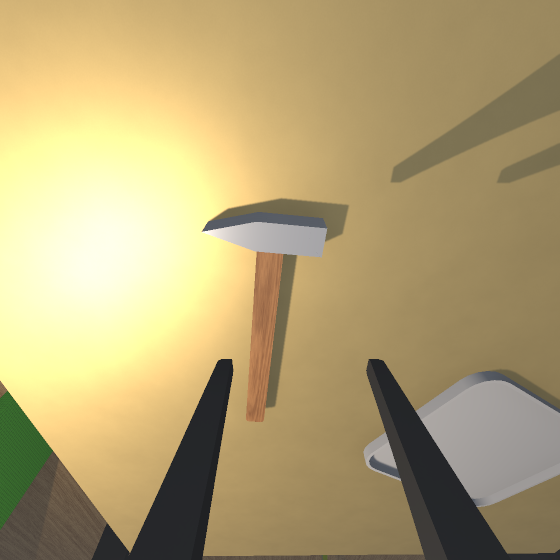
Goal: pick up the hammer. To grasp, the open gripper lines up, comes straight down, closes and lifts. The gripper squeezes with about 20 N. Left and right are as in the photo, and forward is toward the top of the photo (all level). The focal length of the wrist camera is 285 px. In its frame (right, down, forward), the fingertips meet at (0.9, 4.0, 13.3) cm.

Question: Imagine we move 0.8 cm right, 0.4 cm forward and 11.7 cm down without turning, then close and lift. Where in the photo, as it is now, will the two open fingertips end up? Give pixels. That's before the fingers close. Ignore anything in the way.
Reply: (262, 251) and (339, 251)

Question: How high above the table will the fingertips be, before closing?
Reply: 0.9 cm

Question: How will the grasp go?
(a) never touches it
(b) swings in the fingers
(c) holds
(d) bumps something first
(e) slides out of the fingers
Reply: d

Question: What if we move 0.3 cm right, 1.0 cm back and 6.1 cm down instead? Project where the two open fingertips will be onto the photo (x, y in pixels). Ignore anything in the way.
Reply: (251, 305) and (345, 305)

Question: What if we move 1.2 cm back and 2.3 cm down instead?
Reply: (240, 348) and (353, 348)

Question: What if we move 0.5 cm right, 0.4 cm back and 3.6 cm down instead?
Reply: (250, 322) and (358, 322)
